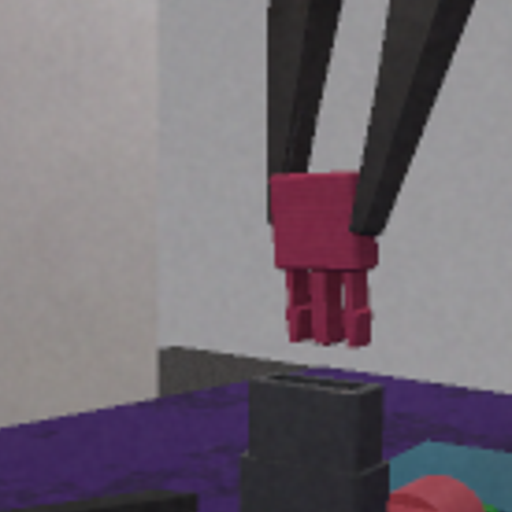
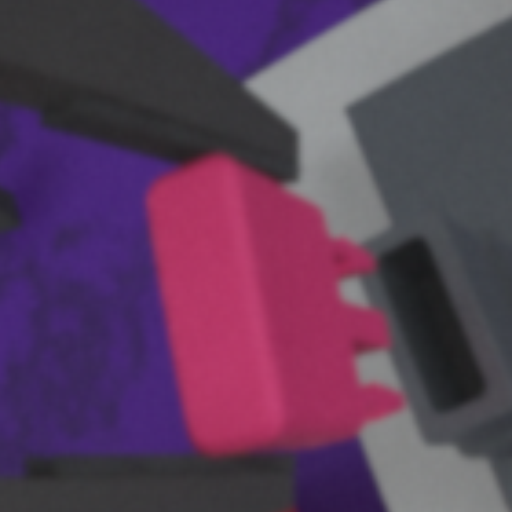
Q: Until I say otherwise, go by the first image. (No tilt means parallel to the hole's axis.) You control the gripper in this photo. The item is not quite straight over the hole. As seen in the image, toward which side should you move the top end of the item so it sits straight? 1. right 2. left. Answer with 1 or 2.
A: 1
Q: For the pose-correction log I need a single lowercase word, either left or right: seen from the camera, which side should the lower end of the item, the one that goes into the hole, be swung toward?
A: left
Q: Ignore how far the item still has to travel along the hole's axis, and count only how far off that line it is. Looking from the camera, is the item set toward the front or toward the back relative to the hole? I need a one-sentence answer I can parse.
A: It is set toward the back.
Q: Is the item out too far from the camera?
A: Yes
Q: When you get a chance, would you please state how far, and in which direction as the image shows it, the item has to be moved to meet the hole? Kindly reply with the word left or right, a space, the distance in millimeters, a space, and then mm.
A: left 2.9 mm
